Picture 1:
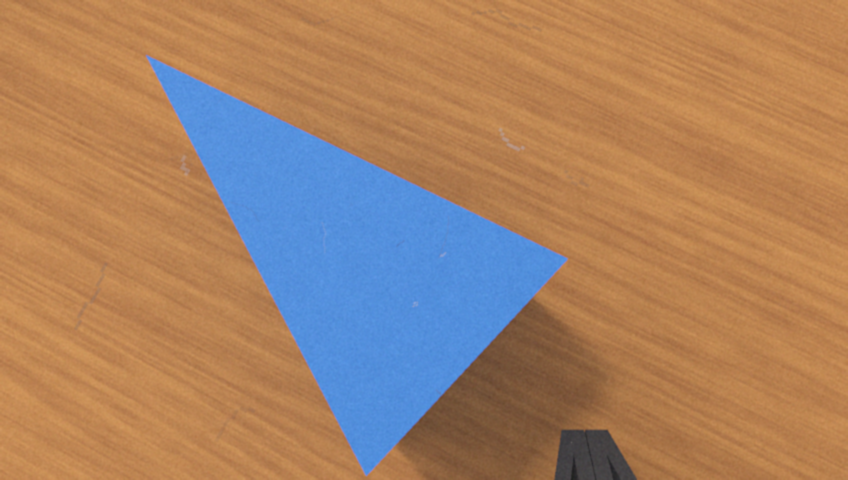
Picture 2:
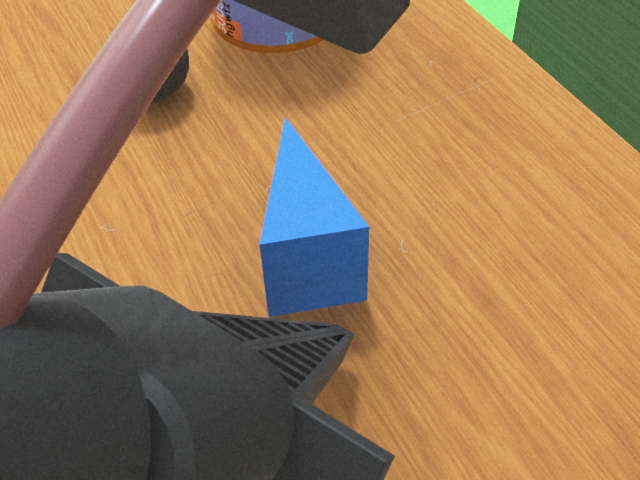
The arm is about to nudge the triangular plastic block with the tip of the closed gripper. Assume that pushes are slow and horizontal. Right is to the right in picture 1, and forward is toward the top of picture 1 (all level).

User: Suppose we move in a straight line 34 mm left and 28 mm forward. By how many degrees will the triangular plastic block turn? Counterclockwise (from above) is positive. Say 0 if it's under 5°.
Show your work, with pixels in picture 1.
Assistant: The push goes from (580, 450) to (392, 295).
In picture 1, it goes mostly left.
The center of mass is at (370, 275). Projected to the push's height, it's at (376, 283).
The push's line passes through the center of mass.
Pushing left, through the center of mass, slides it with almost no turn.
Answer: 0
